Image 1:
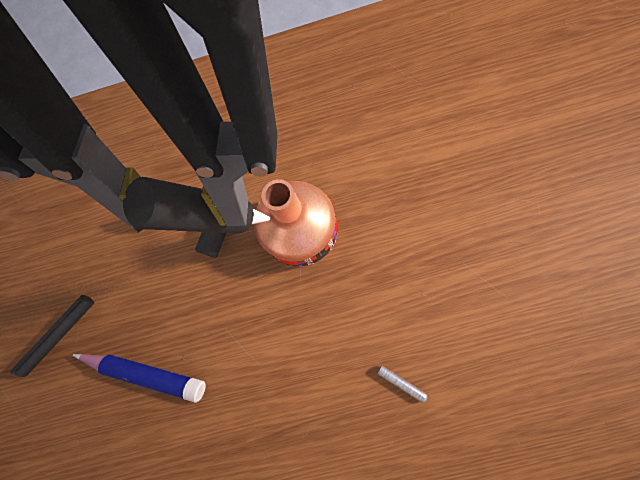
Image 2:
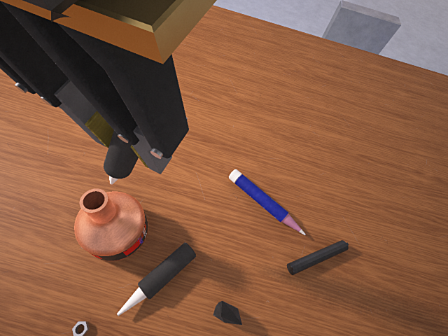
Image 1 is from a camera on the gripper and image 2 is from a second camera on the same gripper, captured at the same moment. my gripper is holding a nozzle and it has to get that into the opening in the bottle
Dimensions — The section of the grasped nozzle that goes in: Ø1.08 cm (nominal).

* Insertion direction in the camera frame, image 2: [-0.16, 0.51, 0.85]
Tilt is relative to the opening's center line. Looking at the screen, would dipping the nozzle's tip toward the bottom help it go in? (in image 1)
Yes
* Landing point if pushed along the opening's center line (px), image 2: (113, 186)
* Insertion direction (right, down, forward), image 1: [0.11, 0.24, 0.96]
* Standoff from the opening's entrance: 5.0 mm
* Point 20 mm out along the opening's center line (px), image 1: (268, 179)
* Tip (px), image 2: (111, 183)
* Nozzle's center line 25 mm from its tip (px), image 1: (237, 214)
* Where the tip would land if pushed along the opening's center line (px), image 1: (270, 221)
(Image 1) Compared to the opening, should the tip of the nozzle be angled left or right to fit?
Left.
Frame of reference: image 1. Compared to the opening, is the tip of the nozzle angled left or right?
Right.
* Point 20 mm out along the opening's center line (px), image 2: (84, 187)
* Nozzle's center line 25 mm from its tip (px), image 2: (118, 166)
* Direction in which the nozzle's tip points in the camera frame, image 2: [-0.51, 0.47, 0.72]
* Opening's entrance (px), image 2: (93, 200)
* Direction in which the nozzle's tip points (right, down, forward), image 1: [0.42, 0.01, 0.91]
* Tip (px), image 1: (268, 218)
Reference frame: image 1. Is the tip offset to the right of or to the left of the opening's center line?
Left
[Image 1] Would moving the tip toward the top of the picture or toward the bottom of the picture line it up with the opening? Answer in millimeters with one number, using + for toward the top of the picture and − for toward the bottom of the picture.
15.1
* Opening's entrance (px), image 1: (277, 194)
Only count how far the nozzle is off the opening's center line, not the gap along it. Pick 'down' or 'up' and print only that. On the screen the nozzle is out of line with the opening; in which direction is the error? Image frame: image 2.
up
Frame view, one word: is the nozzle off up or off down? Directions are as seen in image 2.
up
